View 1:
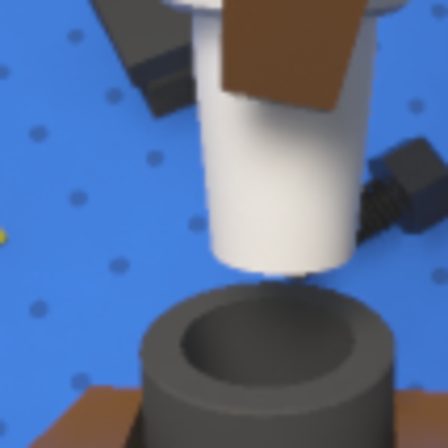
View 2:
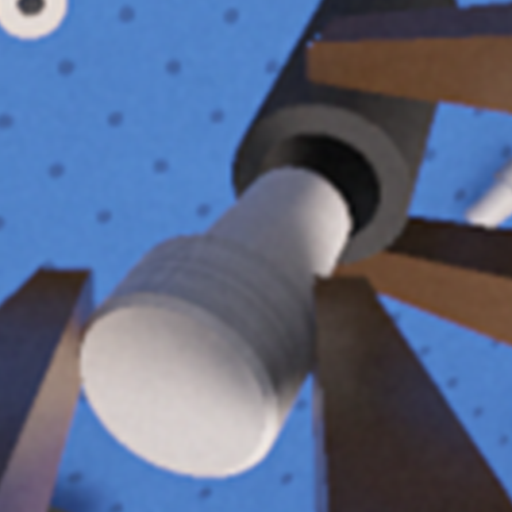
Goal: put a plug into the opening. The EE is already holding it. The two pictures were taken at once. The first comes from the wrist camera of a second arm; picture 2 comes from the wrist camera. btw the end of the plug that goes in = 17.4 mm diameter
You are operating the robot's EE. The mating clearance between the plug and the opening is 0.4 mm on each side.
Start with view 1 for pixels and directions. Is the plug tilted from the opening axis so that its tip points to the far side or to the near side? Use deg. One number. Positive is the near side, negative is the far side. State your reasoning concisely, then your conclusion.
Tip at [283, 249]
10 mm back along its center line: [284, 154]
If it were straight, that would be at [282, 158]
The difference has a component of 5.3 px to the far side
At about 3.96 px/mm, that's 5.3 / 3.96 = 1.3 mm
Its back end leans asin(1.3 / 10) = 7° that way, so its tip points to the near side
Answer: 7

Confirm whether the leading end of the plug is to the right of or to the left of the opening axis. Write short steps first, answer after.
Tip at [283, 249], opening at [268, 340]
Gap along the axis ≈ 10.3 mm
Pushed straight in, it lands at [284, 336]
Its miss has a component of 16.2 px right
Scale that way ≈ 9.55 px/mm
Offset = 16.2 / 9.55 = 1.7 mm
Answer: right
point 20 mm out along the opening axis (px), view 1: [265, 164]
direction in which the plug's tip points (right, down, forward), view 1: [-0.03, 0.94, 0.34]
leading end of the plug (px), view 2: [297, 214]
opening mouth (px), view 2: [319, 188]
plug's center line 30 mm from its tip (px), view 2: [206, 343]
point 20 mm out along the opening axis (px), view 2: [287, 265]
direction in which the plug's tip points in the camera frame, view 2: [0.35, -0.42, 0.84]
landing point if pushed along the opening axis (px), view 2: [313, 177]
